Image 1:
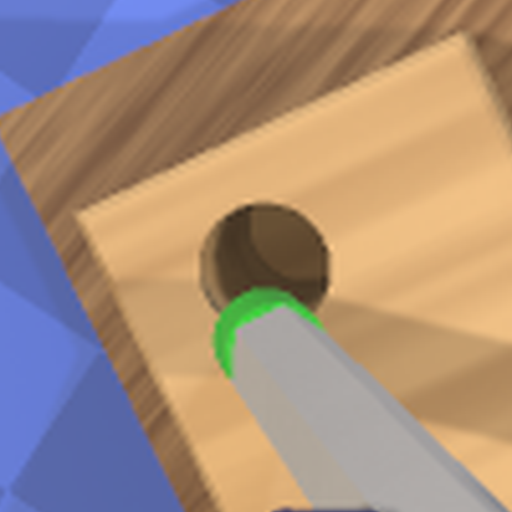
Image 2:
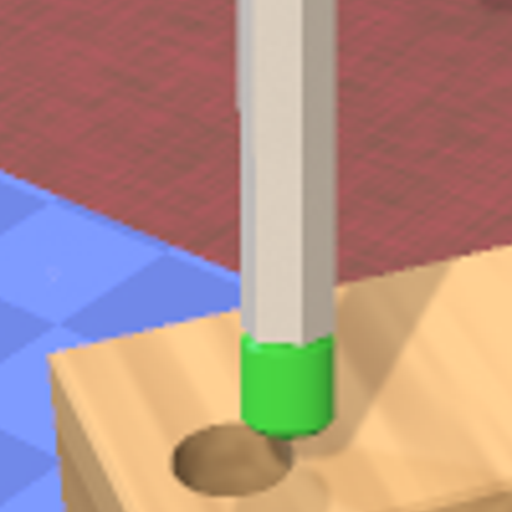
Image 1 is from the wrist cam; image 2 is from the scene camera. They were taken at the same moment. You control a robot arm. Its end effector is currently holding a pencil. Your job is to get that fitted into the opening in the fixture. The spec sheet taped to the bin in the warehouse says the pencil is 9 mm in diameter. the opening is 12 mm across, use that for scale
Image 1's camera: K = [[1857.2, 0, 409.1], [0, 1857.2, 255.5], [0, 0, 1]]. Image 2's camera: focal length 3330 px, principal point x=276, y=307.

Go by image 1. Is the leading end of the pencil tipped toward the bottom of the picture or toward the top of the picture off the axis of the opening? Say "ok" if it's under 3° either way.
ok

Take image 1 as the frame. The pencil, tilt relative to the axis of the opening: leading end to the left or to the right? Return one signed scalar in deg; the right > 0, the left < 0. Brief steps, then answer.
Leading end at x=262, y=337
50 mm back along its center line: x=382, y=481
If it were straight, that would be at x=159, y=475
The difference has a component of 218.9 px to the right
At about 16.02 px/mm, that's 218.9 / 16.02 = 13.7 mm
Its back end leans asin(13.7 / 50) = 16° that way, so its leading end points to the left
=> -16

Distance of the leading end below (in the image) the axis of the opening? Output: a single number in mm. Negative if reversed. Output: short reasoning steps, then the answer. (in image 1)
Leading end at x=262, y=337, opening at x=265, y=268
Gap along the axis ≈ 4.0 mm
Pushed straight in, it lands at x=267, y=329
Its miss has a component of 60.7 px toward the bottom of the picture
Scale that way ≈ 10.94 px/mm
Offset = 60.7 / 10.94 = 5.5 mm
=> 5.5
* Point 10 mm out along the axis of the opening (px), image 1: x=250, y=284
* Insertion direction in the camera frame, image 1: [0.05, -0.13, 0.99]
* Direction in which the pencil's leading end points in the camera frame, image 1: [-0.23, -0.14, 0.96]
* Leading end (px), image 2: x=288, y=426
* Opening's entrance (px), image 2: x=232, y=459
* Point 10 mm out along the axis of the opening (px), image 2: x=226, y=374
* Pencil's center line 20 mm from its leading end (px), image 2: x=287, y=226
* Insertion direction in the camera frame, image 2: [0.05, 0.82, 0.56]
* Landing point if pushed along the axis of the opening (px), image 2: x=290, y=459

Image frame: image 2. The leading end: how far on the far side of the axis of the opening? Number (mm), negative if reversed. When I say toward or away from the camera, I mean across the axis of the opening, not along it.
-0.6
